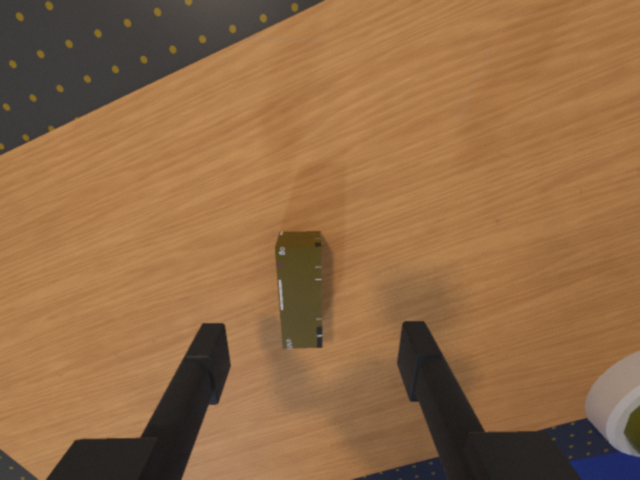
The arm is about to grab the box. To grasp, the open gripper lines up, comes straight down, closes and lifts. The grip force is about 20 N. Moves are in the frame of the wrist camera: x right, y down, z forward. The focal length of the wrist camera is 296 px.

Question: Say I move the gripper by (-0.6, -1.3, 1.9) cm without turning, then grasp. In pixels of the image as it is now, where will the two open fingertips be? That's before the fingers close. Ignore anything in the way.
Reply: (227, 306) and (376, 305)

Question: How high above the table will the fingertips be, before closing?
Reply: 2.5 cm

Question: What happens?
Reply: The fingers miss it, and close on air.

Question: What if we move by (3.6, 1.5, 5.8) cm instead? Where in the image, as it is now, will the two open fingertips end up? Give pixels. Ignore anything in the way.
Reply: (312, 336) and (430, 334)

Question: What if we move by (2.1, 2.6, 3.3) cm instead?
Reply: (283, 371) and (420, 369)

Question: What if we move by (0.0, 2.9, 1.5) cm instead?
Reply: (238, 393) and (390, 391)

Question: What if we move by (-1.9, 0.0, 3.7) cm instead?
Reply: (214, 322) and (348, 321)
